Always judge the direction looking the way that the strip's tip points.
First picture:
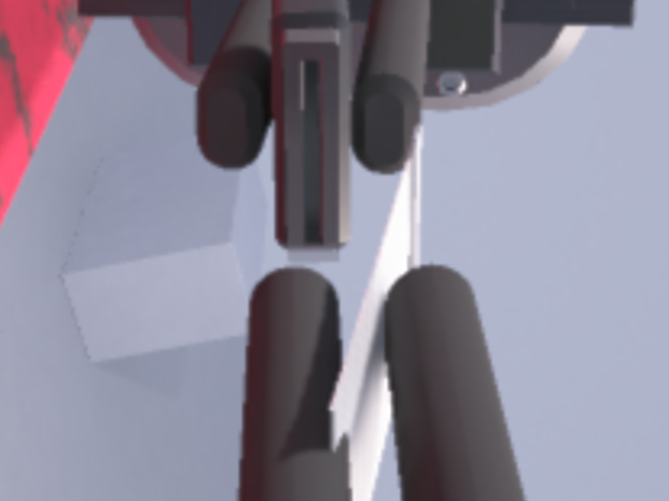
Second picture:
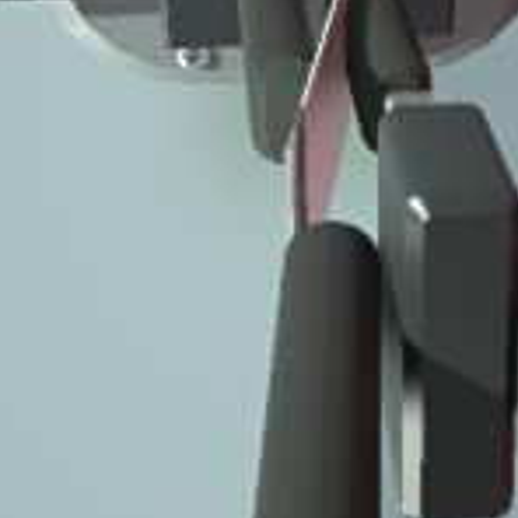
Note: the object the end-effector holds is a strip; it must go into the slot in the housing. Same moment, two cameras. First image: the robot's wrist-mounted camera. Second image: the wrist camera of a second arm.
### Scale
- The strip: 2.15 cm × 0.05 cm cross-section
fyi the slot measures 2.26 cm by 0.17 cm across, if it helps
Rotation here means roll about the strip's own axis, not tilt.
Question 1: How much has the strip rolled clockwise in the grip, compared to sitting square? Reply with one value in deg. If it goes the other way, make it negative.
0.0
